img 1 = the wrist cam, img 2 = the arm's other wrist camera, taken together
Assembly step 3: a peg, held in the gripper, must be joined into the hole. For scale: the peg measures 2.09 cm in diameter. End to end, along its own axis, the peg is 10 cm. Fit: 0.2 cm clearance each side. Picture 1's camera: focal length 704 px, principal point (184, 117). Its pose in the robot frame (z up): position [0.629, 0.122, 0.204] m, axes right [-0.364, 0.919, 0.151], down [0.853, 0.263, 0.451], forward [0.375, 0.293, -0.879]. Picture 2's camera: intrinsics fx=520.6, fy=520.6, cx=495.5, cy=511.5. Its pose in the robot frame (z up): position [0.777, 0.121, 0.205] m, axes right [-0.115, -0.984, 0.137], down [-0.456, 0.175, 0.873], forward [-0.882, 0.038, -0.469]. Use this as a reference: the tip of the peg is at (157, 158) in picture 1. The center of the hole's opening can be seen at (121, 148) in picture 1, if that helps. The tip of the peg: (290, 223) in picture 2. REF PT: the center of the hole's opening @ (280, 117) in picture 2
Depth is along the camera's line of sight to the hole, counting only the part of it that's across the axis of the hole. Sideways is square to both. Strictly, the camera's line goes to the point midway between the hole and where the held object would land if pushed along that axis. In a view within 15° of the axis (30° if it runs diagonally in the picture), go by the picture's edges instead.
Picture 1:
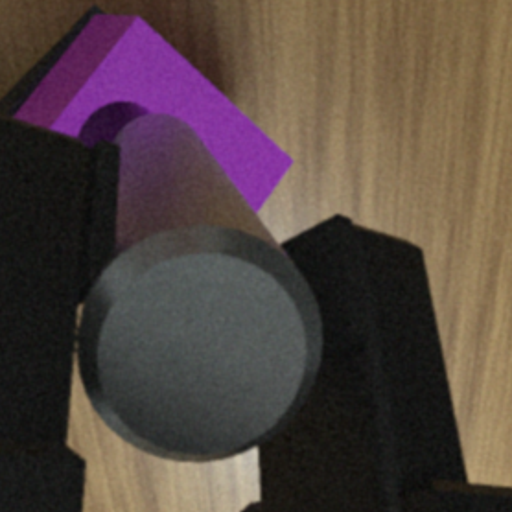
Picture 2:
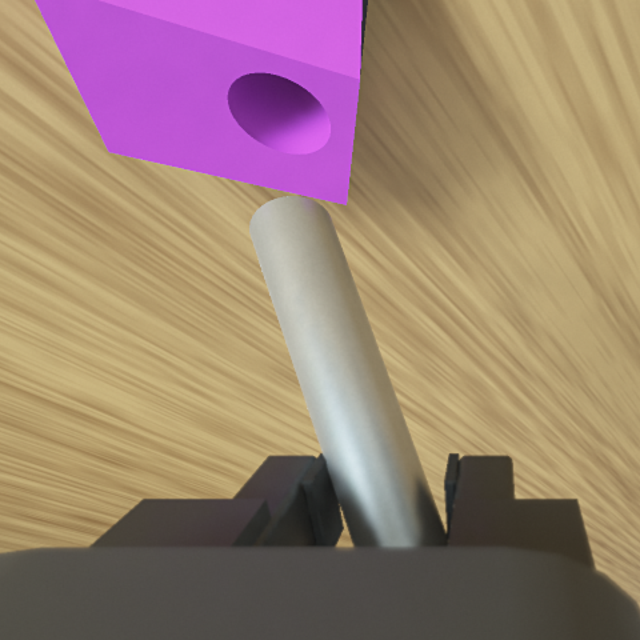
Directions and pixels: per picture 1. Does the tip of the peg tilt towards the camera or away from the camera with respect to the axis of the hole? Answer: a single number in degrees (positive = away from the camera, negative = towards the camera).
20.0

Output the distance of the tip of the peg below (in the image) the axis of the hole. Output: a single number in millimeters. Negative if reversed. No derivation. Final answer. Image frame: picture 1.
-1.6

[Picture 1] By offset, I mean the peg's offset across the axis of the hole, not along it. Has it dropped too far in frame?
No

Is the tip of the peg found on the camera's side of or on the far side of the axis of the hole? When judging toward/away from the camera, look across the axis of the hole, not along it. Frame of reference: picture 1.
camera's side

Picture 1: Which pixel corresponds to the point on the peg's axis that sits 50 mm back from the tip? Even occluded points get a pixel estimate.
(169, 211)

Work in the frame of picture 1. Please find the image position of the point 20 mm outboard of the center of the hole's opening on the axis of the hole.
(150, 163)

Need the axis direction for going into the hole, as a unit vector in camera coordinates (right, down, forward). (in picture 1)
[-0.43, -0.14, 0.89]

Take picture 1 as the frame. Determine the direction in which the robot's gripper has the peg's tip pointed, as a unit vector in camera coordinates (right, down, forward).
[-0.07, -0.10, 0.99]

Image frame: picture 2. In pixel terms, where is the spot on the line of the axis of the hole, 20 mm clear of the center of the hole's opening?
(277, 188)

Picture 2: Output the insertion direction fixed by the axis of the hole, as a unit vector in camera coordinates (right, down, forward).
[0.00, -1.00, 0.10]

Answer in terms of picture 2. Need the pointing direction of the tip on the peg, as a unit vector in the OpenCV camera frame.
[-0.35, -0.92, 0.17]

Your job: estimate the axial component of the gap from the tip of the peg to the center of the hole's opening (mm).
28.1 mm

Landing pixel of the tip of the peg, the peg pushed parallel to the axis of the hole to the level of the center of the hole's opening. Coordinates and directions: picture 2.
(294, 123)

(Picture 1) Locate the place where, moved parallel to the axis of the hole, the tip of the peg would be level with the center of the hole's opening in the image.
(114, 137)

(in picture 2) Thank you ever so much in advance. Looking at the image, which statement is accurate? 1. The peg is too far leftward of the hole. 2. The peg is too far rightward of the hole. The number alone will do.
2

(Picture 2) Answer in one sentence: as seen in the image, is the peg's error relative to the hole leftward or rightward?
Its error is rightward.
